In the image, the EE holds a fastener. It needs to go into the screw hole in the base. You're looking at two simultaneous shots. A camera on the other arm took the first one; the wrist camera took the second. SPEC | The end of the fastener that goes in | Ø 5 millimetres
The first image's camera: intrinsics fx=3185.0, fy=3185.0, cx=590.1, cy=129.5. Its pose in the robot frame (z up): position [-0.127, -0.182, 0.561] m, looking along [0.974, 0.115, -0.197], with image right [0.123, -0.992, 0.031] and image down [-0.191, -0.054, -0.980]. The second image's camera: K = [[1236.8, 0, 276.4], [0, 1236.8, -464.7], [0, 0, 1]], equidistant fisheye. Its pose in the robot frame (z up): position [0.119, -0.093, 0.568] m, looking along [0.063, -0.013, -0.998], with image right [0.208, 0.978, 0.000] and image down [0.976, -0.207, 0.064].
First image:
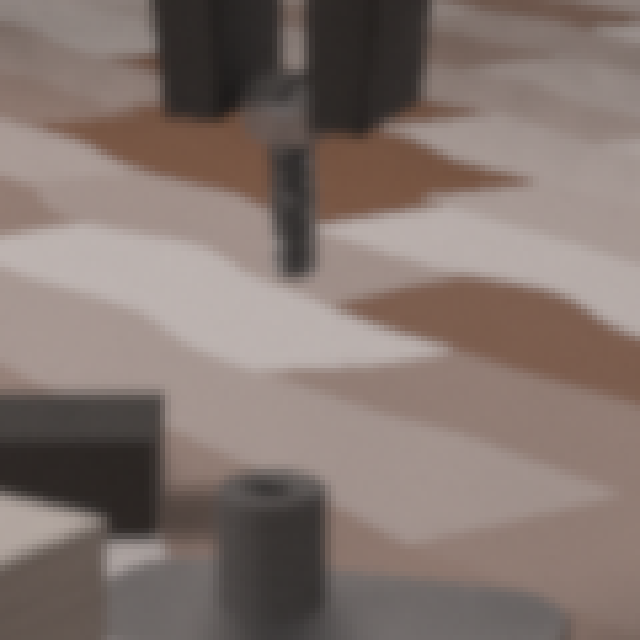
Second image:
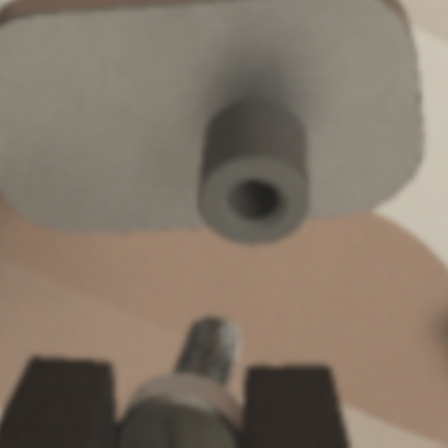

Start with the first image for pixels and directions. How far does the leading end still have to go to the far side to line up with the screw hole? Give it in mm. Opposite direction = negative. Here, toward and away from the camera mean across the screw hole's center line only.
2.6

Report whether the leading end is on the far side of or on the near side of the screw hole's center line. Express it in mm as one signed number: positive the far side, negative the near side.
-2.6

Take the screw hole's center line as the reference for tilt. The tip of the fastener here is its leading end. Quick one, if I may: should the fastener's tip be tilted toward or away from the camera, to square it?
Toward

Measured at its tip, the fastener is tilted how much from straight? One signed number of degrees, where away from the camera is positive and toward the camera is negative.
+17°

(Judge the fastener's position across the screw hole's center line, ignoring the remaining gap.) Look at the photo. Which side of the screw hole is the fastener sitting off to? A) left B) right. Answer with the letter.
B

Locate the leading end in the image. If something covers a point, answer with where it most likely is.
[295, 269]

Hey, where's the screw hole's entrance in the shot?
[272, 485]

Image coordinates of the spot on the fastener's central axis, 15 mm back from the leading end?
[291, 144]

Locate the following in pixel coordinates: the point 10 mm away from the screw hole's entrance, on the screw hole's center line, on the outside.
[273, 395]

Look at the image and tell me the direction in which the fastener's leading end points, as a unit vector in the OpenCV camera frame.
[-0.02, 0.88, 0.47]

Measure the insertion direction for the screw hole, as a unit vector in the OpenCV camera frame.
[-0.03, 0.98, 0.20]

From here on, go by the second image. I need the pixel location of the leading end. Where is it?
[214, 338]

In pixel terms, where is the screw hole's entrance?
[253, 204]

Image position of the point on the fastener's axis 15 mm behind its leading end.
[190, 411]

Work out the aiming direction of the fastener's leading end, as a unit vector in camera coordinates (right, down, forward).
[0.08, 0.22, 0.97]

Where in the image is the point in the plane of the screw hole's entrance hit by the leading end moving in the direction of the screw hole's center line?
[224, 193]

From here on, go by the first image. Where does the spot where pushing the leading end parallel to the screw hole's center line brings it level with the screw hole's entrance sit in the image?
[292, 492]
